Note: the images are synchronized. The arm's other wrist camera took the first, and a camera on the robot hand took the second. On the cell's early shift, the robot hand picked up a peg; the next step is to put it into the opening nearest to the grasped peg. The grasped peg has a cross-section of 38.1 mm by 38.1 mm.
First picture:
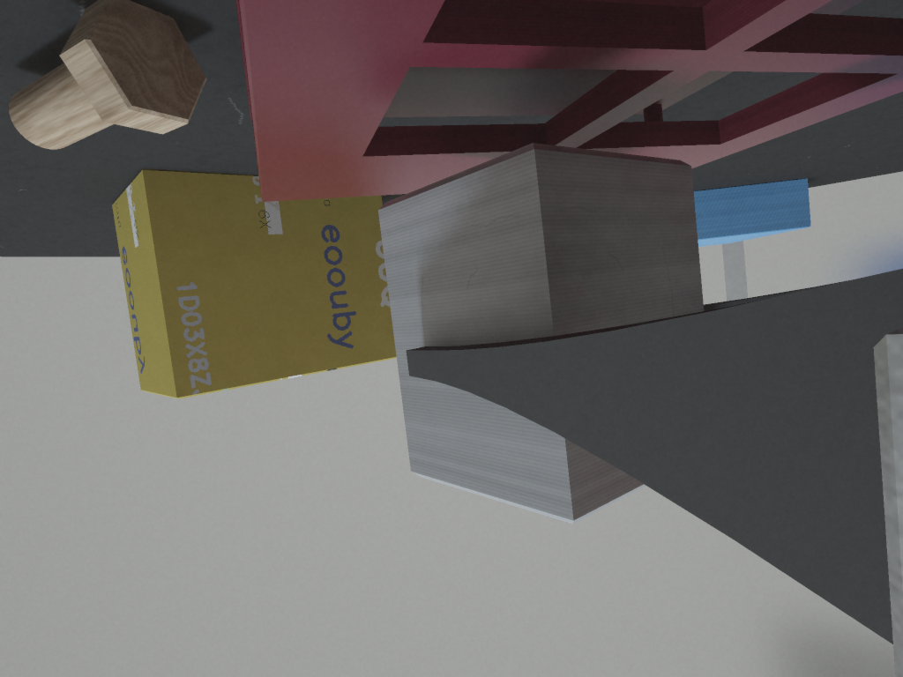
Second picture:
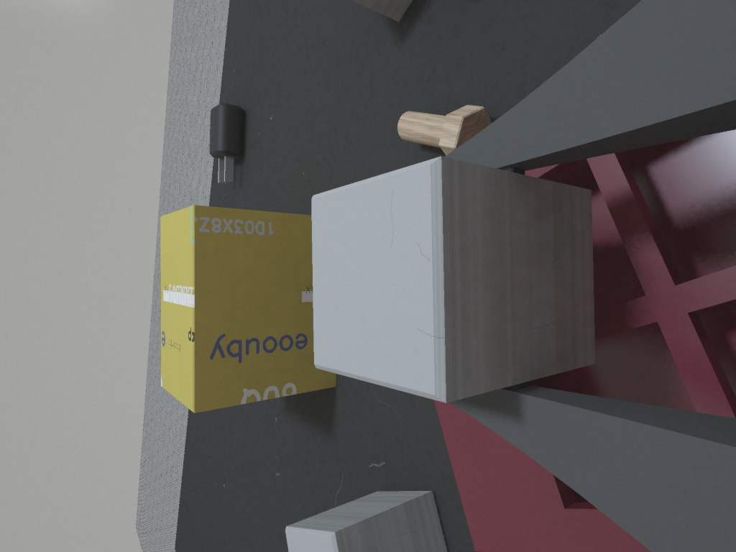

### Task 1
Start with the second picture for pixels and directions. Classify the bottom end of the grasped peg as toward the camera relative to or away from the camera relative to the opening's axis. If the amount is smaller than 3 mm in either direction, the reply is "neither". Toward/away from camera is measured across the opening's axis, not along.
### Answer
neither
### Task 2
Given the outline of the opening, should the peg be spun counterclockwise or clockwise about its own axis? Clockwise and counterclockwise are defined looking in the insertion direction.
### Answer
counterclockwise
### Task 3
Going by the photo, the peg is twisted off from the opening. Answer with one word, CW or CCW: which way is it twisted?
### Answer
CW
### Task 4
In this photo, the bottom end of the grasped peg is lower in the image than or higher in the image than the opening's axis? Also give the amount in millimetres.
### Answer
lower, 6.8 mm
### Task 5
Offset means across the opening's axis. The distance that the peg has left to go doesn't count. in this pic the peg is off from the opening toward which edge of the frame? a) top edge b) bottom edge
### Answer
b
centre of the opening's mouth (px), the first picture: (496, 119)
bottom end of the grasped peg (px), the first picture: (528, 181)
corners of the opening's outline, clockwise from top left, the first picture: (409, 66), (674, 70), (547, 150), (362, 156)
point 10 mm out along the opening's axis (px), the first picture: (503, 181)
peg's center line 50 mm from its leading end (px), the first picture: (558, 464)
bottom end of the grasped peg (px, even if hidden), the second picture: (520, 277)
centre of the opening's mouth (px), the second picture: (543, 252)
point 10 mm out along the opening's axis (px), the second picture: (521, 251)
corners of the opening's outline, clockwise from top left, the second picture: (468, 220), (582, 149), (645, 295), (508, 341)
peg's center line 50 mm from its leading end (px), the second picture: (364, 280)
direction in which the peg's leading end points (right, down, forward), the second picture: [0.79, -0.01, 0.62]
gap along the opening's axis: 9.6 mm
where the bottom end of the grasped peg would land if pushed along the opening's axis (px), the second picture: (541, 277)
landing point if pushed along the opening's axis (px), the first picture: (522, 125)
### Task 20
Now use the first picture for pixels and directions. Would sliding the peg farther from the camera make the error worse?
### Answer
Yes
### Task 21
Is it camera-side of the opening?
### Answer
No.
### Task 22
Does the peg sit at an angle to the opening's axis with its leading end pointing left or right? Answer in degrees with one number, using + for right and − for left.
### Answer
-0.1
